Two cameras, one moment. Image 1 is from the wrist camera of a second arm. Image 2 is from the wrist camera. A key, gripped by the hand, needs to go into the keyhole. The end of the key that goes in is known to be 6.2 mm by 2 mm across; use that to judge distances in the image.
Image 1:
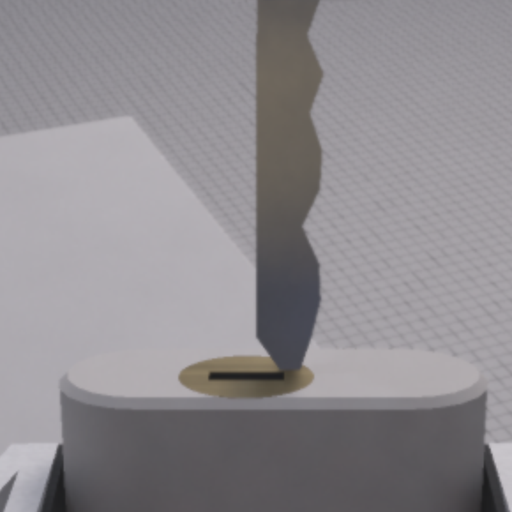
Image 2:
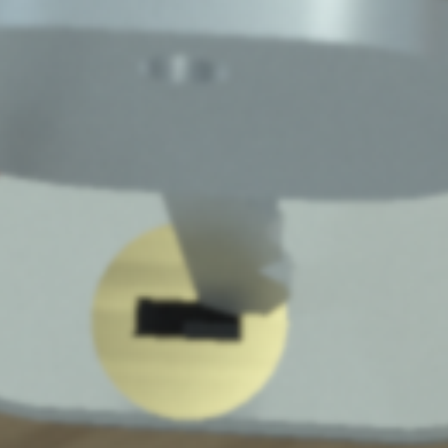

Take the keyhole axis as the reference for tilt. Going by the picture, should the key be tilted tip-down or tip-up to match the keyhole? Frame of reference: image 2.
tip-up

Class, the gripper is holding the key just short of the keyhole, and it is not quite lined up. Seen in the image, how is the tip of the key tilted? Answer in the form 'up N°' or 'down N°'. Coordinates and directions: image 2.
down 9°

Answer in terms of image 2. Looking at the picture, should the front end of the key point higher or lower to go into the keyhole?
higher

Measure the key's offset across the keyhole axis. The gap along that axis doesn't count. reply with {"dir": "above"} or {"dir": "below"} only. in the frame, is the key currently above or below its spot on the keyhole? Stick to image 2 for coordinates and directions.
{"dir": "above"}

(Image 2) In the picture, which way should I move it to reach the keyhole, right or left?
left

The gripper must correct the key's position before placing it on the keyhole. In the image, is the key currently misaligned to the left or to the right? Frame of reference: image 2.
To the right

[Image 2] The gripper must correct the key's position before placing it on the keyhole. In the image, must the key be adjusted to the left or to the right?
To the left

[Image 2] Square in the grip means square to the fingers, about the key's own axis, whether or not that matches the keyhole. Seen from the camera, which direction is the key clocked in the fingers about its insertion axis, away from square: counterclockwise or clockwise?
clockwise

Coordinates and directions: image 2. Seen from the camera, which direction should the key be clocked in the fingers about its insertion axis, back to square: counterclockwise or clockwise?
counterclockwise
